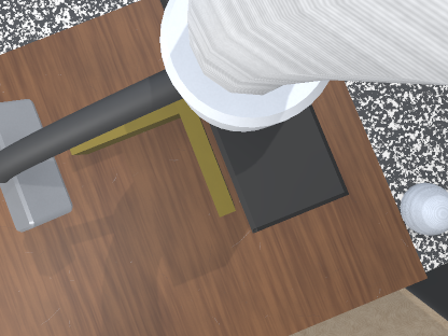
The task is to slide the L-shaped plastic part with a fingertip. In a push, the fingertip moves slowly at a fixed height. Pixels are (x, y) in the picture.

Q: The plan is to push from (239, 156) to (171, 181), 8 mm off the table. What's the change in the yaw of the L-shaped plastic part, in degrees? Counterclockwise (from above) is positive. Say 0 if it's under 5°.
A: -26
